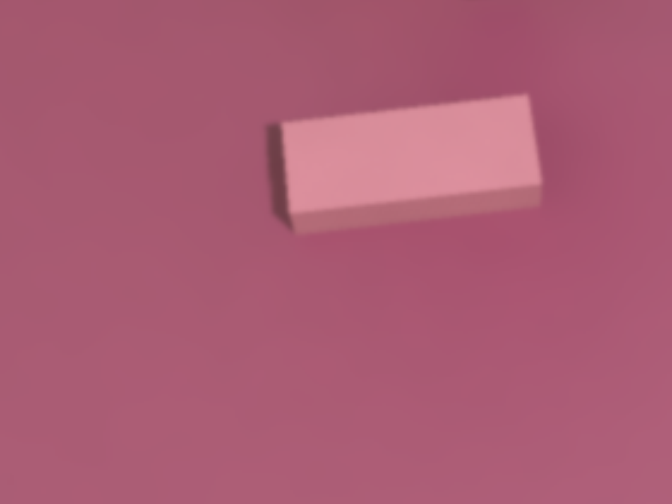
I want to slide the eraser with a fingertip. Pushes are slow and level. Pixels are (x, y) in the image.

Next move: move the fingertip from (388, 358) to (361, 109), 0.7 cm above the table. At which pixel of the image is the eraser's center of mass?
(411, 164)

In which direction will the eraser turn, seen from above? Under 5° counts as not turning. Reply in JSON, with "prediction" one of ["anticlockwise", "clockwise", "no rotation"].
{"prediction": "clockwise"}
